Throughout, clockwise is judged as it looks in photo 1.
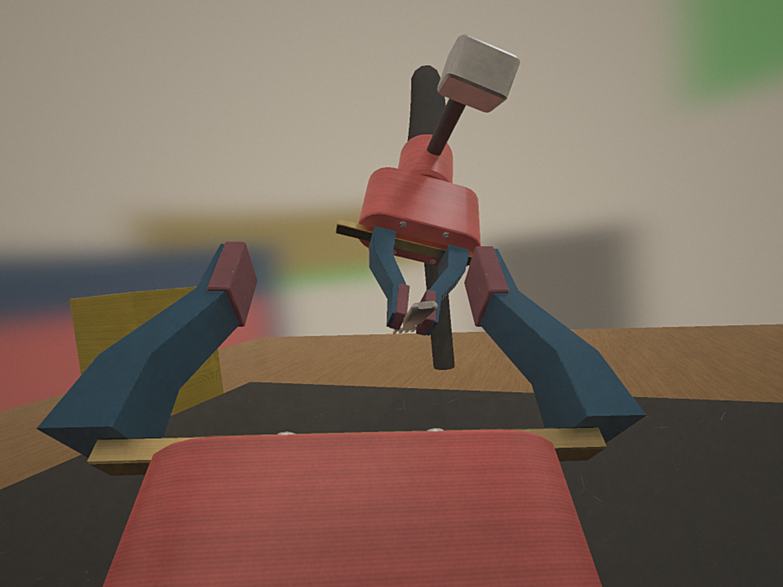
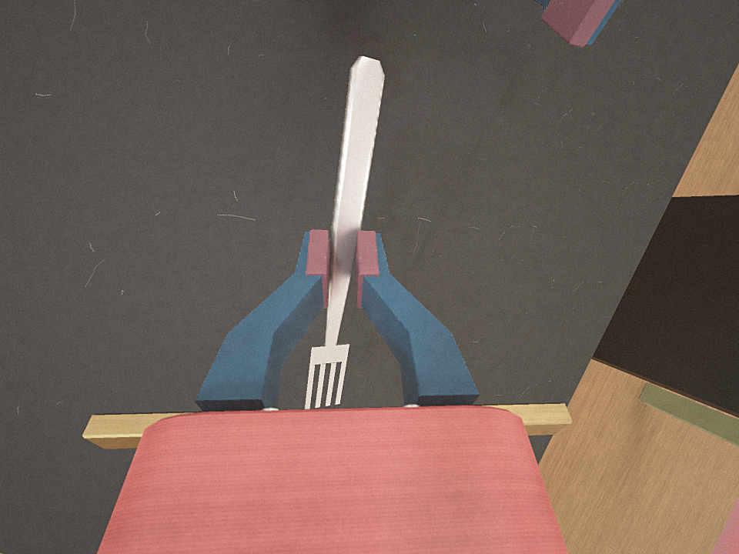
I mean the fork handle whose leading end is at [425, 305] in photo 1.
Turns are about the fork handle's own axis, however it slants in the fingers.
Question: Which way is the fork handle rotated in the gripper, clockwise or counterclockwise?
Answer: counterclockwise
